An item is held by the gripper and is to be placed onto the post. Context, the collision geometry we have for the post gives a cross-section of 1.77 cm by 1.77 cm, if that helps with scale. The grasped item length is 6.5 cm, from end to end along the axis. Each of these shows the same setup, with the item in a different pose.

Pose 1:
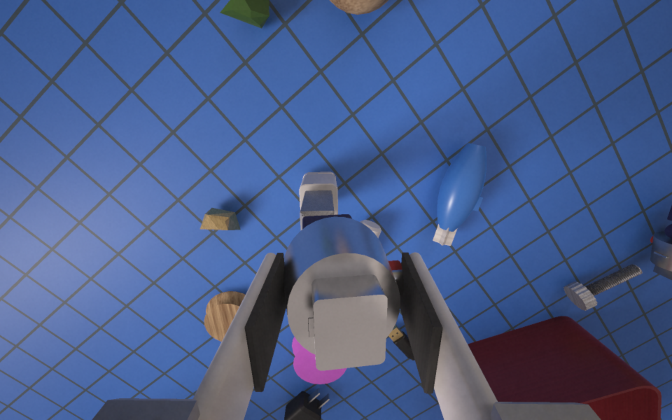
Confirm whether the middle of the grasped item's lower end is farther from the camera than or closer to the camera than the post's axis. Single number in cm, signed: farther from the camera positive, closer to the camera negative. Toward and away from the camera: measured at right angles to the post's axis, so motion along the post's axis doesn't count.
0.0
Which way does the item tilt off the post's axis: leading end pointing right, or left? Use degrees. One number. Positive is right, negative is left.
-4.5
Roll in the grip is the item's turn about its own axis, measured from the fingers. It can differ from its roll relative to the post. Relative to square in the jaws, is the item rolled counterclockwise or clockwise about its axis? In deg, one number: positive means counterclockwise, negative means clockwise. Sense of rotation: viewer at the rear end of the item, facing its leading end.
0.3
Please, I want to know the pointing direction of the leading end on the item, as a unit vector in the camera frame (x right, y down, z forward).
[-0.12, -0.28, 0.95]

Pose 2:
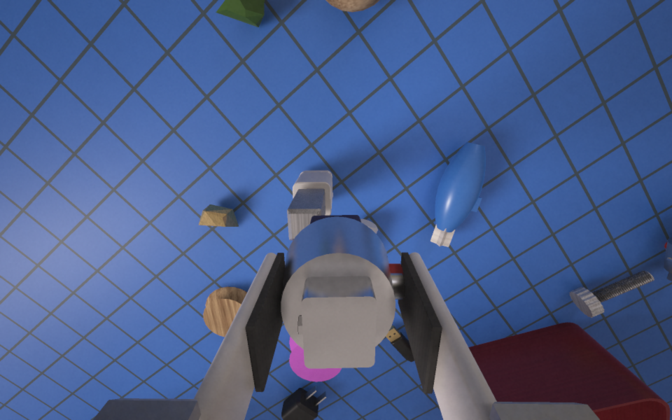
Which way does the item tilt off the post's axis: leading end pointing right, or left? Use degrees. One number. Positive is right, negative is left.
-0.7
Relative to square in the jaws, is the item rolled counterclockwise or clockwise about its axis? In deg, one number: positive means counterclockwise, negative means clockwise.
0.1
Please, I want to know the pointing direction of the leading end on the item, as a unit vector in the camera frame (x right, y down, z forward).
[-0.01, -0.28, 0.96]

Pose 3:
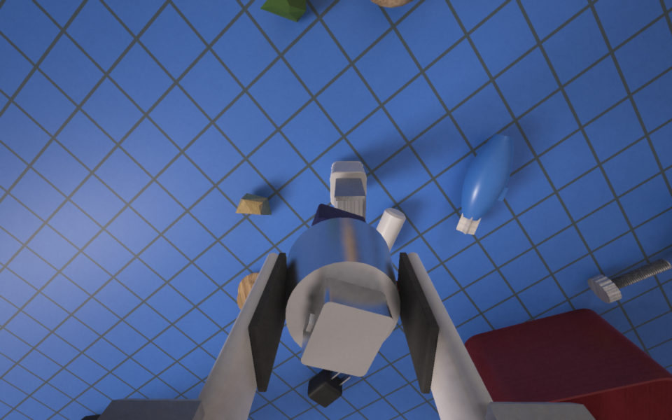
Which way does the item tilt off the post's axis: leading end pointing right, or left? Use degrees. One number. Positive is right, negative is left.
-3.9
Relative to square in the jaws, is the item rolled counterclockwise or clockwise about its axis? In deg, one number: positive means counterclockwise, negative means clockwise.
-20.6
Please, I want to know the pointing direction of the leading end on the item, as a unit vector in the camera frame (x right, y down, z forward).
[-0.05, -0.36, 0.93]

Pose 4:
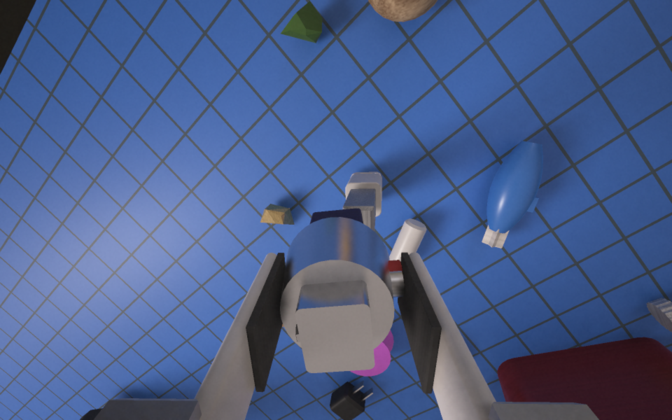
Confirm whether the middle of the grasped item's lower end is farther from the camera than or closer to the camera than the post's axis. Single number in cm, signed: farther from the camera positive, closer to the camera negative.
-0.2
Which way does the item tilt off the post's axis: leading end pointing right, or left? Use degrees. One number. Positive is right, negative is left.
-8.2
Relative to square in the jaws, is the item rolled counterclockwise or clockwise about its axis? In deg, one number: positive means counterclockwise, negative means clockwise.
5.6
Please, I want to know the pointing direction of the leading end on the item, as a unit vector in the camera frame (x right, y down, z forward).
[0.02, -0.35, 0.94]

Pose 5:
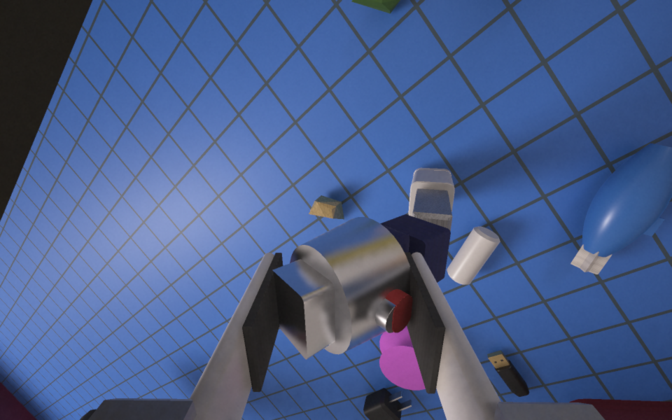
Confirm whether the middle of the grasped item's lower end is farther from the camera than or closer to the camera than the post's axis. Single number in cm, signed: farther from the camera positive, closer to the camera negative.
0.0
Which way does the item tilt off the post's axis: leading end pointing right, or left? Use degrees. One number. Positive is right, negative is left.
33.4
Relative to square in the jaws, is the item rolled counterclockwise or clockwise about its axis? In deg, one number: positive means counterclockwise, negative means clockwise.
0.0
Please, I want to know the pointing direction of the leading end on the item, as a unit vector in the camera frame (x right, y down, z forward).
[0.78, -0.23, 0.58]

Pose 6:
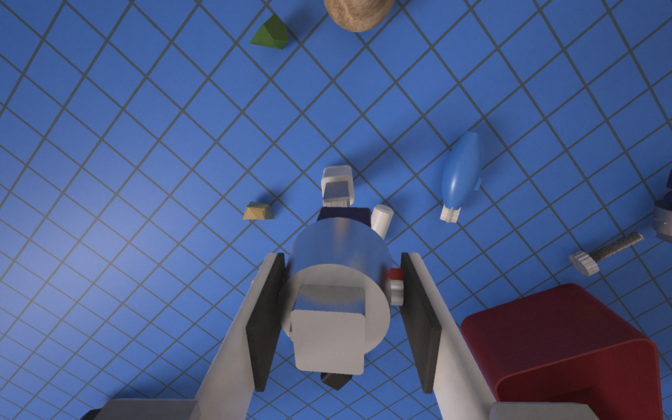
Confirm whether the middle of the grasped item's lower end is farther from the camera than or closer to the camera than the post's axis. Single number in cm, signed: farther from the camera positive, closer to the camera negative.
-1.1
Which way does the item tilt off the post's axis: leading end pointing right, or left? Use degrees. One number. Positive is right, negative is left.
4.6
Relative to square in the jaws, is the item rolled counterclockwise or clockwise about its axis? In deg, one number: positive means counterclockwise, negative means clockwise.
0.1
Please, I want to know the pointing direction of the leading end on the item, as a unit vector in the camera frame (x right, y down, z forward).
[0.10, -0.39, 0.92]

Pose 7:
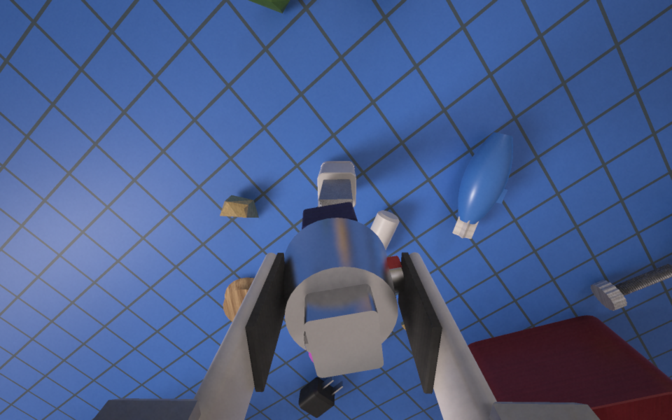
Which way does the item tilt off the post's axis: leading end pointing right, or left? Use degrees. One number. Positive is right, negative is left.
-5.7
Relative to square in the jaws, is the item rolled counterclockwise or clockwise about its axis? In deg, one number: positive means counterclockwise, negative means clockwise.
7.6
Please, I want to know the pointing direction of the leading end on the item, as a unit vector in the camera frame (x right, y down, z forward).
[-0.08, -0.42, 0.91]

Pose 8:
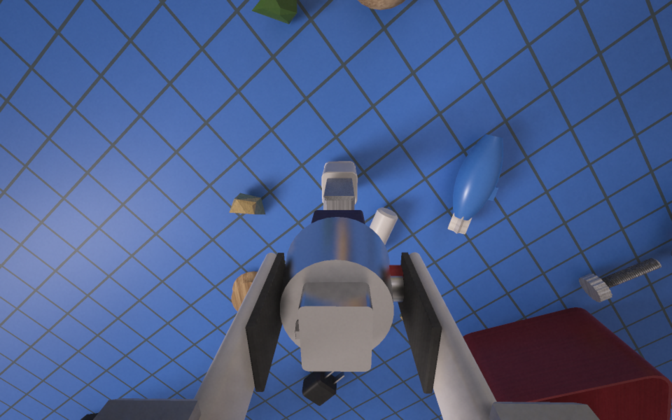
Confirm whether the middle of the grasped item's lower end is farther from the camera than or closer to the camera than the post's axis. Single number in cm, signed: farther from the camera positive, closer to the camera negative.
0.0
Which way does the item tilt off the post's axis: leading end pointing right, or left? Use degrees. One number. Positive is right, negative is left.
0.0
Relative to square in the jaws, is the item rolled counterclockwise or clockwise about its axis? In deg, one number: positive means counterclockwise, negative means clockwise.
0.0
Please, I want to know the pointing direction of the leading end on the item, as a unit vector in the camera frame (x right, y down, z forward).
[0.02, -0.35, 0.94]
